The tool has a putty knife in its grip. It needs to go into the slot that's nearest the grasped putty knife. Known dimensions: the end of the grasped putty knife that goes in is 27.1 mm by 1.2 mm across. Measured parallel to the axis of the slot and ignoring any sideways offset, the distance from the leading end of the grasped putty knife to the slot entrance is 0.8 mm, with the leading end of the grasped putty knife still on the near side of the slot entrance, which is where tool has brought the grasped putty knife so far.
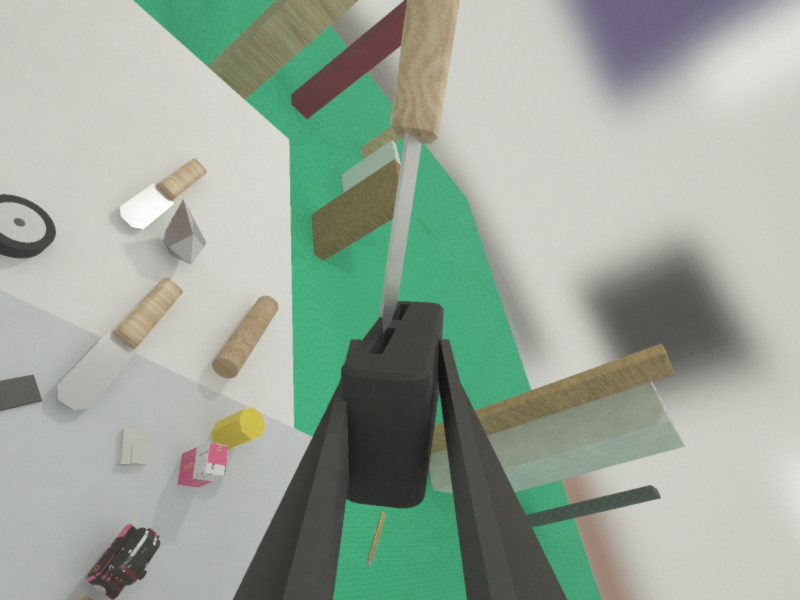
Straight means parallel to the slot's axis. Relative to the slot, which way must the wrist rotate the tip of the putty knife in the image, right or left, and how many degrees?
Right, 7 degrees

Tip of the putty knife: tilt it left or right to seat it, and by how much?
Right by 7°

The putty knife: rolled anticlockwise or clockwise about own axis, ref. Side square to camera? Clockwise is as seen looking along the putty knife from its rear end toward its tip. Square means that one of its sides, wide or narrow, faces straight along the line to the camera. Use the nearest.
clockwise

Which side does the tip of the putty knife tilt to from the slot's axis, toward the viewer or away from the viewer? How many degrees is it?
2 degrees away

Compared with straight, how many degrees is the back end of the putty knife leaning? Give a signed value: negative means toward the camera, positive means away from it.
-2°

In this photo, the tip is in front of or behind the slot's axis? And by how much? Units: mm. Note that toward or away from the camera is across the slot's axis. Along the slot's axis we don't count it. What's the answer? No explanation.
11.4 mm behind

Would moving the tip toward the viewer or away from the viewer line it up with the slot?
toward

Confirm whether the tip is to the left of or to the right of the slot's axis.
right

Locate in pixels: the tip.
x=386, y=328

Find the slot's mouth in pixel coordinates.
x=383, y=339

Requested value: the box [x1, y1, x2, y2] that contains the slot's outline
[368, 327, 396, 354]

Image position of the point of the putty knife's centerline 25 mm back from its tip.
x=395, y=262

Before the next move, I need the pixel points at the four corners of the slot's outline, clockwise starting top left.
x=384, y=327, x=396, y=328, x=382, y=354, x=368, y=353

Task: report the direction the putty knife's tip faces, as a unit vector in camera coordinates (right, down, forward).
[-0.15, 0.96, 0.24]

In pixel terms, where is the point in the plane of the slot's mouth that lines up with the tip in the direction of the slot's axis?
x=386, y=330

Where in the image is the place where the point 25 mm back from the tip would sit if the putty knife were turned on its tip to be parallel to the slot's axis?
x=387, y=261

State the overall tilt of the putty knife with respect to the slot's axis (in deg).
7
